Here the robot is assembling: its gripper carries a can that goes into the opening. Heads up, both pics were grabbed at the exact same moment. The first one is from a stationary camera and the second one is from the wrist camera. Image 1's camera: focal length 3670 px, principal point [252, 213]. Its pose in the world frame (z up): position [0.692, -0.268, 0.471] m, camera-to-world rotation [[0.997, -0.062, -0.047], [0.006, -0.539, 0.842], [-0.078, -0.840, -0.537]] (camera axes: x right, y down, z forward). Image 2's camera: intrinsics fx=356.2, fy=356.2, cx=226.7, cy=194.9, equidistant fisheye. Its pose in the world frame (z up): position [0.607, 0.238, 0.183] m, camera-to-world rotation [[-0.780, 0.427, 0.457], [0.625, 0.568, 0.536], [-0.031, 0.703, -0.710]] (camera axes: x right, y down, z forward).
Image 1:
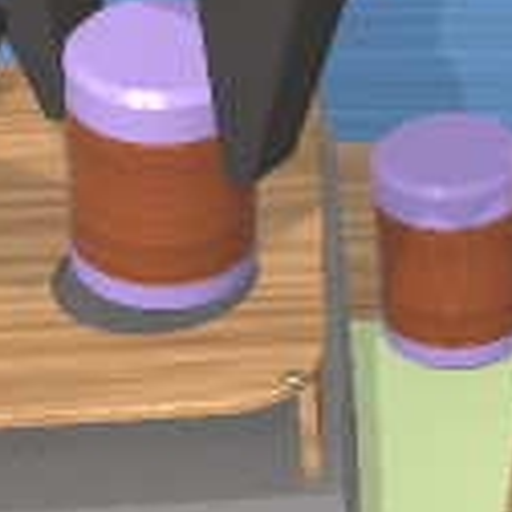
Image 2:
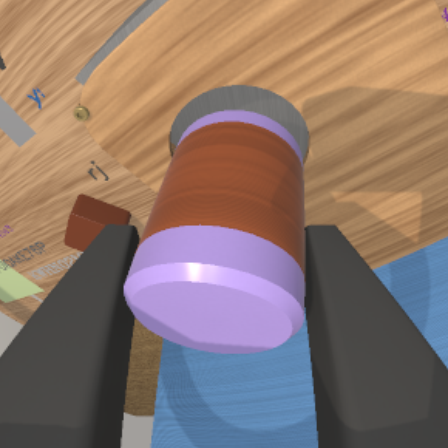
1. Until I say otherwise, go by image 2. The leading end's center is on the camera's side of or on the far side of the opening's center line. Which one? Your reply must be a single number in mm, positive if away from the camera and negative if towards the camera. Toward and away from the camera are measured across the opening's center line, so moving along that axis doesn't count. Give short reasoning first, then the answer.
Image 2: leading end at [239, 160], opening at [239, 148]
Image 1: leading end at [163, 260], opening at [155, 275]
Let g be the gap along the axis, d the offset away from image 2's camera, and s the offset to the right in image 2
s ≈ 0.1 mm
In image 2 it looks 3.3 mm out along the axis: 0.6 g + 0.8 d = 3.3
In image 1 it looks 2.6 mm out along the axis: 0.84 g + 0.4 d + 0.37 s = 2.6
Solving: g = 1.7 mm, d = 2.9 mm
Answer: 2.9
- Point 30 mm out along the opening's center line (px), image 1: [139, 134]
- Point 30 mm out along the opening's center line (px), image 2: [238, 237]
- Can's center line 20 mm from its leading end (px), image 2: [229, 215]
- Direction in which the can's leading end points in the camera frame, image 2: [0.14, -0.69, 0.71]
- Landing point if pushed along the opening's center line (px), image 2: [239, 156]
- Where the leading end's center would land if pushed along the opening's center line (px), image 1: [164, 268]
